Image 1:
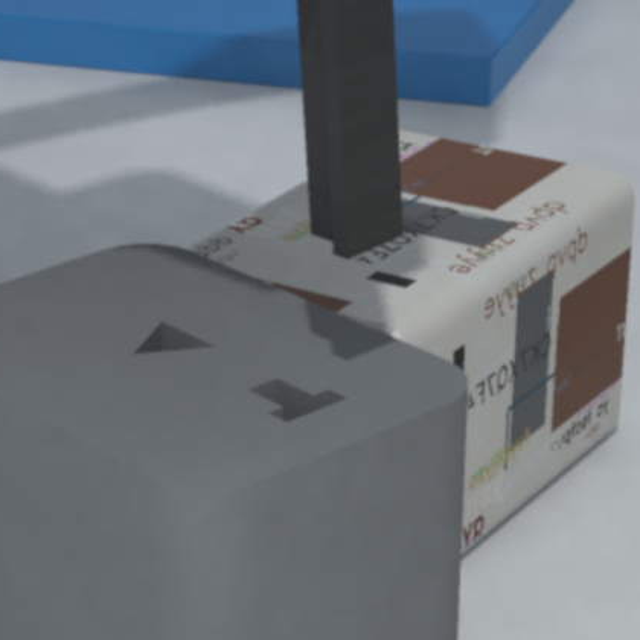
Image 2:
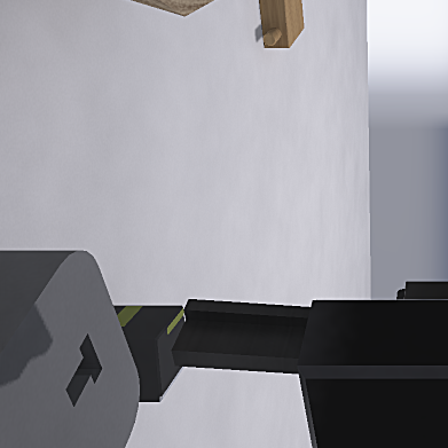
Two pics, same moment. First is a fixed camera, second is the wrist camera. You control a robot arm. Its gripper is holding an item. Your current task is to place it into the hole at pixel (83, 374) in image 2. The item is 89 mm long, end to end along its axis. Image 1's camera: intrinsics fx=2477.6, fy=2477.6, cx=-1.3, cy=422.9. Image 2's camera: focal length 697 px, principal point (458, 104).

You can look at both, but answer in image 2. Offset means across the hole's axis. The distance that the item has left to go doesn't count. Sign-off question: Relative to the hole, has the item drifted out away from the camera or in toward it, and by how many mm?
In toward the camera, 5.2 mm
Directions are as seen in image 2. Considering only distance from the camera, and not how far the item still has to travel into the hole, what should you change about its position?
Move it farther from the camera
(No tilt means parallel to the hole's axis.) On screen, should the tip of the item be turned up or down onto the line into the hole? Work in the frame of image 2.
down
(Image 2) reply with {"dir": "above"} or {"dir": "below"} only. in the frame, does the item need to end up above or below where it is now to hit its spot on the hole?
{"dir": "below"}
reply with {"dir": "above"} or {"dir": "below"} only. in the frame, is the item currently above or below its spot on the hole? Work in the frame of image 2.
{"dir": "above"}
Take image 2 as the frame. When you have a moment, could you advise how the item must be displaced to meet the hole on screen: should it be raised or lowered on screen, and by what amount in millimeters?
Lowered, 6.1 mm
